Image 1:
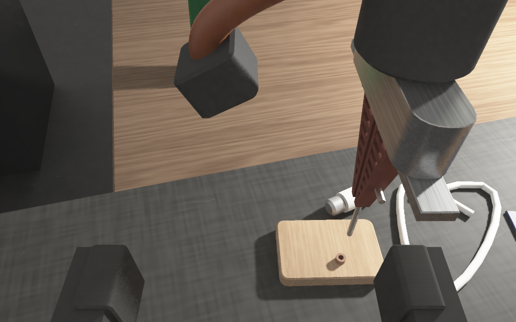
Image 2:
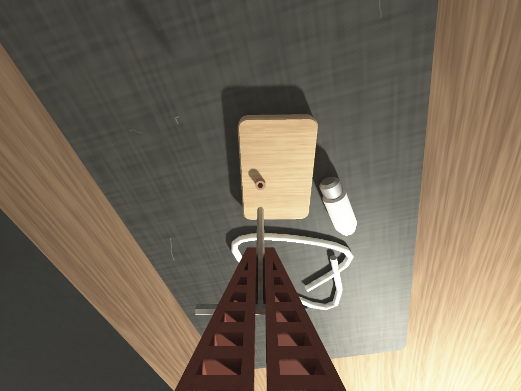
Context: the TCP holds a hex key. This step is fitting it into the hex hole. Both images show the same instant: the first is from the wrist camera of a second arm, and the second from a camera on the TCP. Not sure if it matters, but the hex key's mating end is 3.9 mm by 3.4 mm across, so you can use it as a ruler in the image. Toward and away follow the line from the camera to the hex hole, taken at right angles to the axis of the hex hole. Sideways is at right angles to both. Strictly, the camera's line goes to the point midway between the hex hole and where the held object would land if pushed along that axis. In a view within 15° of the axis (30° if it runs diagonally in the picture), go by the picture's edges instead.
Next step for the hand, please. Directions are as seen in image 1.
It's lined up and straight, so guide it straight in.
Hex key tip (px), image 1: (349, 234)
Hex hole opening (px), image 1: (341, 257)
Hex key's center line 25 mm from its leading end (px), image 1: (356, 212)
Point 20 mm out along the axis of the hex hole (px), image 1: (346, 242)
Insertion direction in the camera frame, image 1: [-0.03, 0.70, 0.71]
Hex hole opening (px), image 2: (260, 185)
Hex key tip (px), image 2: (260, 209)
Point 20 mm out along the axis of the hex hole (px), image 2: (260, 200)
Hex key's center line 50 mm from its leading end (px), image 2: (260, 275)
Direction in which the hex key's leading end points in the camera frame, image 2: [0.00, -0.50, 0.87]
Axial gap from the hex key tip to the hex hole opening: 30.6 mm
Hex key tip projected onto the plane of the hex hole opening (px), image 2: (260, 185)
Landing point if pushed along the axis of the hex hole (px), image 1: (341, 257)
